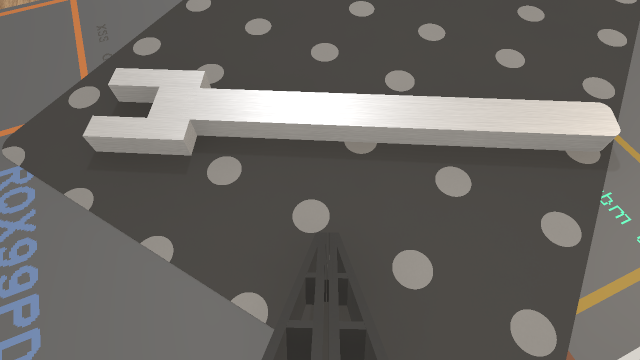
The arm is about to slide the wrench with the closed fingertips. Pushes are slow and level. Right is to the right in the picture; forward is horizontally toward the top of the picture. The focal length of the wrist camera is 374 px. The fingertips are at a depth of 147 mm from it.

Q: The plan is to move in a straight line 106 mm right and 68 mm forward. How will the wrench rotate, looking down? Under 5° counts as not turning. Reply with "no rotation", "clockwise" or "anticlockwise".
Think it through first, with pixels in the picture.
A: The push goes from [327, 242] to [544, 109].
In the picture, it goes mostly right.
The center of mass is at [327, 116].
The push's line passes below the center of mass.
Pushing right, below the center of mass, turns it counterclockwise.
Answer: anticlockwise
